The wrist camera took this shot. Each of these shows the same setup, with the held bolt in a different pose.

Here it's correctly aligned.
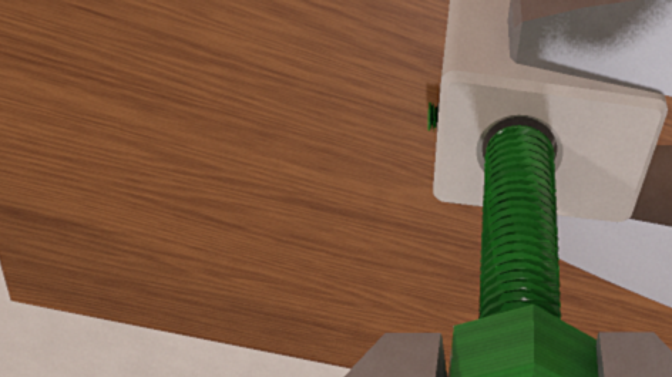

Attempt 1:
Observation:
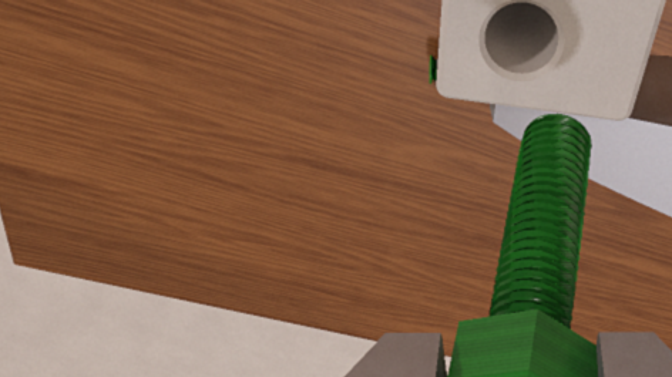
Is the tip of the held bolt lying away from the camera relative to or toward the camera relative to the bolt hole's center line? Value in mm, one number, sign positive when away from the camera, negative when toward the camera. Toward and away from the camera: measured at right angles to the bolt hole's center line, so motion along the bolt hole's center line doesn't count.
7.6

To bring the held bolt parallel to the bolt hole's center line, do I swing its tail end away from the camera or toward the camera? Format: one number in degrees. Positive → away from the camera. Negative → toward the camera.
-3

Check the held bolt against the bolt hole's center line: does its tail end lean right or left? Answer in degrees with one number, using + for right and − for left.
-7

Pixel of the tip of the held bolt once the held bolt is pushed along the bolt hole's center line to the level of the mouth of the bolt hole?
(553, 81)
